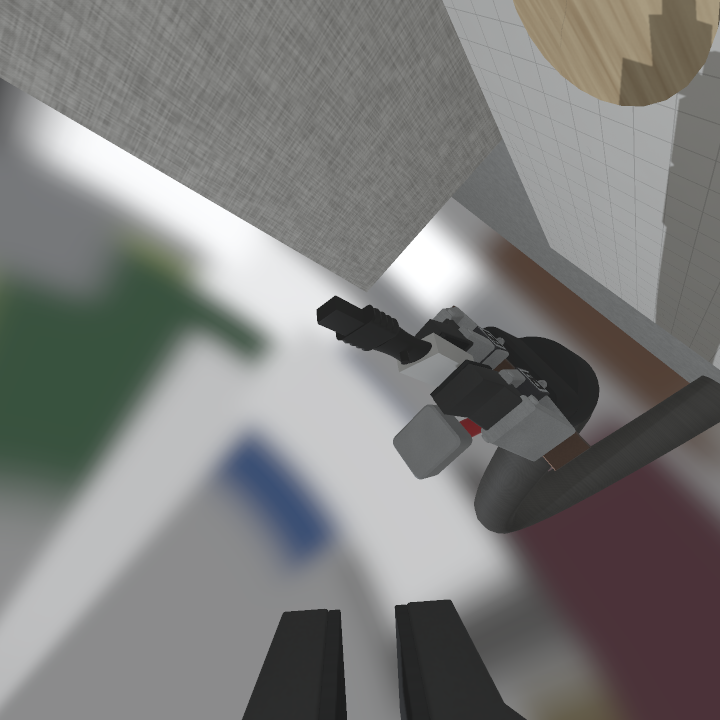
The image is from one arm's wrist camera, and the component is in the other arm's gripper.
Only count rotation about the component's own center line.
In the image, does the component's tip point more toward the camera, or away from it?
toward
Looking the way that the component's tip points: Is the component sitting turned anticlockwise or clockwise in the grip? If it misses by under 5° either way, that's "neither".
anticlockwise
